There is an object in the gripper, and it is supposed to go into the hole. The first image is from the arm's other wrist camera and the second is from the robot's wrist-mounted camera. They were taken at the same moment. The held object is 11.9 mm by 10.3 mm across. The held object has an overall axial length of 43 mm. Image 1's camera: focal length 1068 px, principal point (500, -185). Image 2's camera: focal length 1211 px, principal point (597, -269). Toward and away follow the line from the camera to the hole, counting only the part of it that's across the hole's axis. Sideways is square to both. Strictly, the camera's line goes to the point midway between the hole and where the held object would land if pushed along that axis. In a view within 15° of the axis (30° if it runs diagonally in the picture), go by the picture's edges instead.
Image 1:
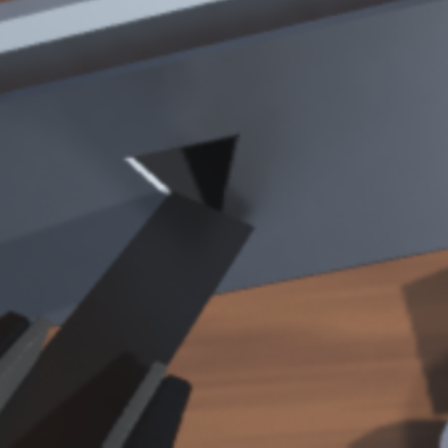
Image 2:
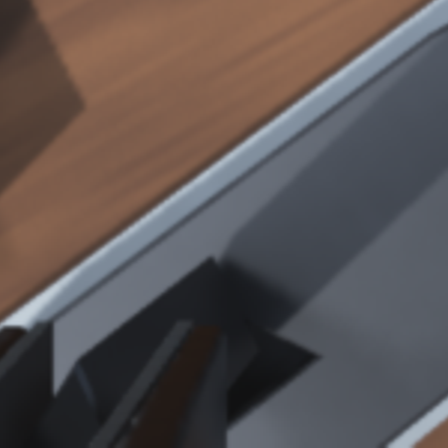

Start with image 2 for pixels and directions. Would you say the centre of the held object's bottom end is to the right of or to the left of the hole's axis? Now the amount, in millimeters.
left, 4.0 mm
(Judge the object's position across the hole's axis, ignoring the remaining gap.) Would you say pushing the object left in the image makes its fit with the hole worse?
Yes
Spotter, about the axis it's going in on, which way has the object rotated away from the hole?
Clockwise
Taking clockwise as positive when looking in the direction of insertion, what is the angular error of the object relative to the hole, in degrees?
37°
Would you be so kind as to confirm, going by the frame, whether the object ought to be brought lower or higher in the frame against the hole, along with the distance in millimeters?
Lower, 5.4 mm
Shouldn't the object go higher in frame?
No
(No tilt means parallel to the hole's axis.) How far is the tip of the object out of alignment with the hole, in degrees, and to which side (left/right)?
3 degrees, left
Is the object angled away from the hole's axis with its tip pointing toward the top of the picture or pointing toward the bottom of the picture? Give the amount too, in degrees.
up, 1°
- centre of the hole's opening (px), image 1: (193, 177)
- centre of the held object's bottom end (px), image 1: (206, 228)
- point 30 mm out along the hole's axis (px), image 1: (87, 337)
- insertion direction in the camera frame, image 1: [0.08, -0.22, 0.97]
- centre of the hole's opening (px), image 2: (244, 365)
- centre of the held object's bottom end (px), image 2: (208, 317)
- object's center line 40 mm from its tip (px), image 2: (83, 438)
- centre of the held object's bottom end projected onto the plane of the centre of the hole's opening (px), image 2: (212, 314)
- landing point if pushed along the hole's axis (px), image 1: (210, 222)
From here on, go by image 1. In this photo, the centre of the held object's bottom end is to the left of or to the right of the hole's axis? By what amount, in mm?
right, 5.0 mm
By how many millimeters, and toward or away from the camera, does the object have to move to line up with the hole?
4.5 mm toward the camera.
